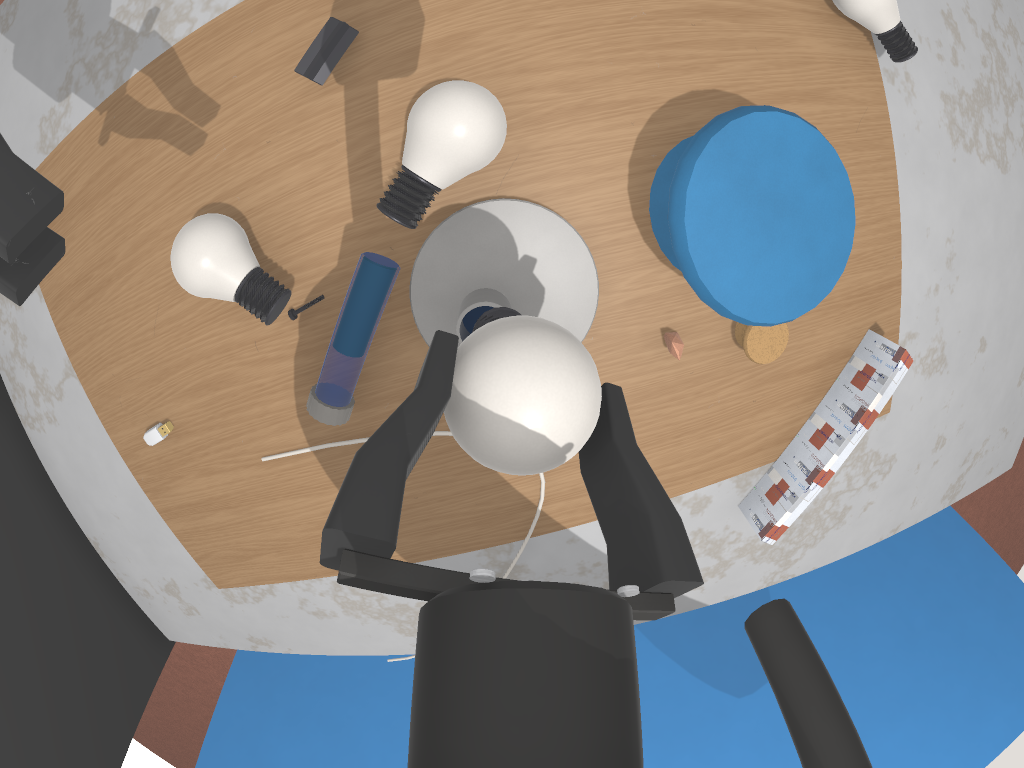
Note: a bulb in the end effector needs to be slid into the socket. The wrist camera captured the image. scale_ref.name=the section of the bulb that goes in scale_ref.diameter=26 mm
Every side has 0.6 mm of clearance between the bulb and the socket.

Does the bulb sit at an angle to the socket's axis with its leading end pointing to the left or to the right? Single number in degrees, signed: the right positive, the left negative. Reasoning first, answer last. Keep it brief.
Leading end at (501, 334)
50 mm back along its center line: (518, 385)
If it were straight, that would be at (505, 382)
The difference has a component of 13.0 px to the right
At about 3.0 px/mm, that's 13.0 / 3.0 = 4.3 mm
Its tail end leans asin(4.3 / 50) = 5° that way, so its leading end points to the left
Answer: -5
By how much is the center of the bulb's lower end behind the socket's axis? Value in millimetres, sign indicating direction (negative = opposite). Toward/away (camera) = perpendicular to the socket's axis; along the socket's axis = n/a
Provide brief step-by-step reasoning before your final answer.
Leading end at (501, 334), socket at (485, 330)
Gap along the axis ≈ 40.2 mm
Pushed straight in, it lands at (498, 309)
Its miss has a component of 20.8 px toward the viewer
Scale that way ≈ 1.84 px/mm
Offset = 20.8 / 1.84 = 11.3 mm
Answer: -11.3
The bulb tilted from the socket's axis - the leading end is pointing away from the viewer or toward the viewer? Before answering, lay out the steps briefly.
Leading end at (501, 334)
50 mm back along its center line: (518, 385)
If it were straight, that would be at (505, 382)
The difference has a component of 4.1 px away from the viewer
At about 2.72 px/mm, that's 4.1 / 2.72 = 1.5 mm
Its tail end leans asin(1.5 / 50) = 2° that way, so its leading end points toward the viewer
Answer: toward
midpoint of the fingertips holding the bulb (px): (522, 381)
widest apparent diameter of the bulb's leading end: 54 px
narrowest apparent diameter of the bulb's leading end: 50 px
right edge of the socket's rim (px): (511, 329)
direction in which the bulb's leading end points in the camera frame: [-0.14, -0.44, 0.89]
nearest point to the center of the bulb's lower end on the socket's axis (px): (485, 359)
